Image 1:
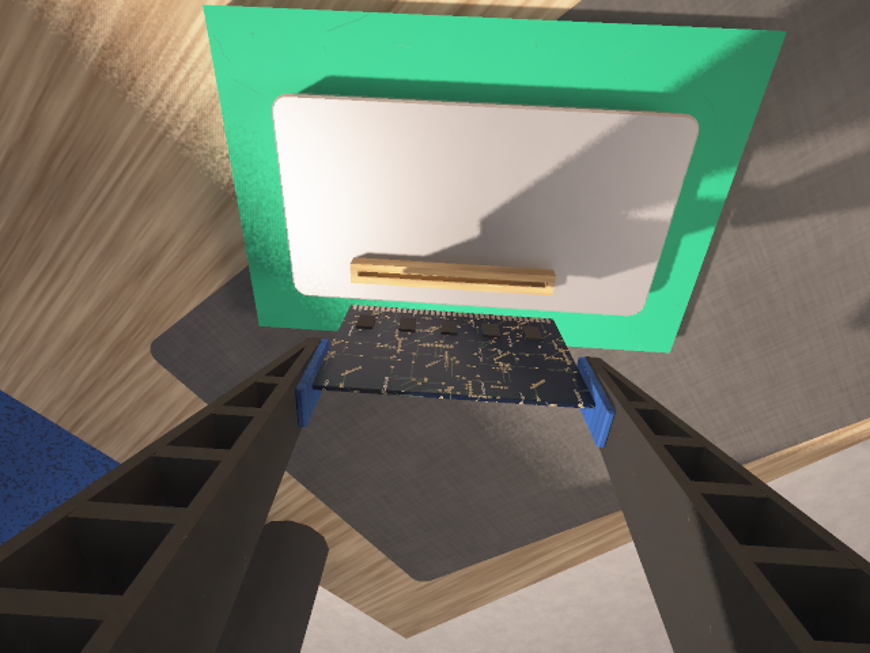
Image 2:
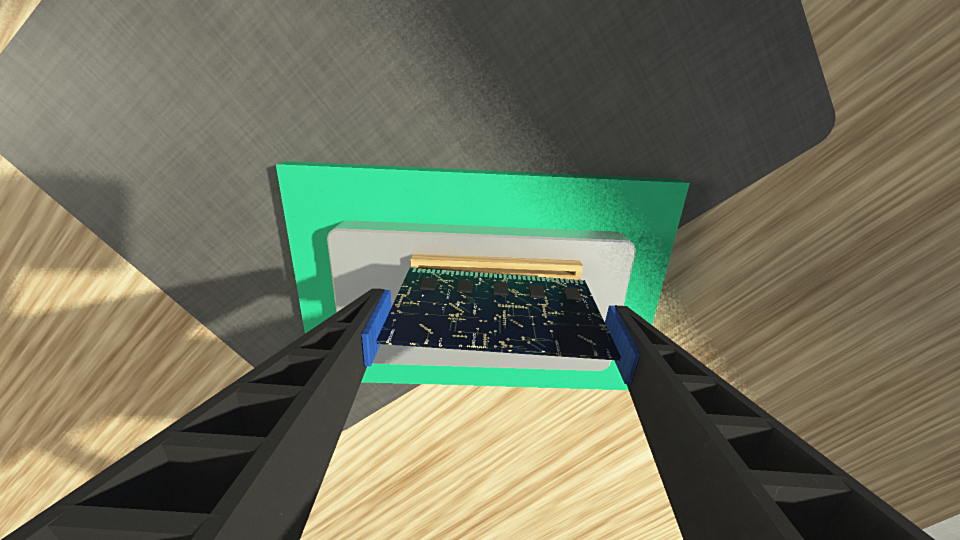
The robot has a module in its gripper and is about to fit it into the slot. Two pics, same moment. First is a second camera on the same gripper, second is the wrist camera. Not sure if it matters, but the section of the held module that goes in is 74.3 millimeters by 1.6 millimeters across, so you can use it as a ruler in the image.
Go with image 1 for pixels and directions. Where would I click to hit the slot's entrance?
(451, 279)
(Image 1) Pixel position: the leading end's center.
(451, 313)
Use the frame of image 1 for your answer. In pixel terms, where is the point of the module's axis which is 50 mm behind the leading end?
(453, 393)
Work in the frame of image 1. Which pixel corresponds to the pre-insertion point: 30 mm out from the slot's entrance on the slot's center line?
(449, 314)
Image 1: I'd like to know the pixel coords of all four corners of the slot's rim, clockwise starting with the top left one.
(360, 271), (543, 282), (542, 287), (361, 276)
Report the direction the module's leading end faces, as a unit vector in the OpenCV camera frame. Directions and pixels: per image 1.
[0.02, -0.45, 0.89]
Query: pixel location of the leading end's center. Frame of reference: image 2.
(497, 275)
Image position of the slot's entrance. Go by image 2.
(496, 270)
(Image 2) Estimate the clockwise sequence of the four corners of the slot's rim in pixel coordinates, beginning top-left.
(420, 265), (573, 271), (572, 275), (420, 269)
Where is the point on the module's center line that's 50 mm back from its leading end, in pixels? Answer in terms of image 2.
(498, 347)
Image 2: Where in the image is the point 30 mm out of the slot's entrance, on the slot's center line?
(499, 299)
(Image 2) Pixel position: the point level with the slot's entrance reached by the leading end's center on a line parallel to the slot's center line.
(495, 259)
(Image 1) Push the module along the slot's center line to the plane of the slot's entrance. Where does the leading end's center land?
(452, 292)
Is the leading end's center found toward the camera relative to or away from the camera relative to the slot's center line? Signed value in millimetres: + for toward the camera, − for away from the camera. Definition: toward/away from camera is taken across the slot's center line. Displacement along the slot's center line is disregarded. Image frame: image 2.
5.6
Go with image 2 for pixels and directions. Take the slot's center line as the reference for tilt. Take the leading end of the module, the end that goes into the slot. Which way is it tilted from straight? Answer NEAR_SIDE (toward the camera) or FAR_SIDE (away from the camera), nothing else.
NEAR_SIDE
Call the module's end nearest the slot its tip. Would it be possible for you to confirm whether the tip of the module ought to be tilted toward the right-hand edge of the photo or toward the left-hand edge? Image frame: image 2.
It ought to be tilted toward the left-hand edge.
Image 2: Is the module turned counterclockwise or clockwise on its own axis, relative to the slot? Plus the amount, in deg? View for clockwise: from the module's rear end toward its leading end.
clockwise, 1.3 degrees
